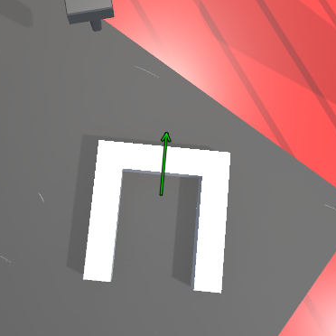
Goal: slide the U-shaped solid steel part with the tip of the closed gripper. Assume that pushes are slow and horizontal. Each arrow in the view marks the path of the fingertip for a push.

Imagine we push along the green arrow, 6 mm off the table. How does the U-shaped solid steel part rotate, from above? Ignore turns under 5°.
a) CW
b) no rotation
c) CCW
b
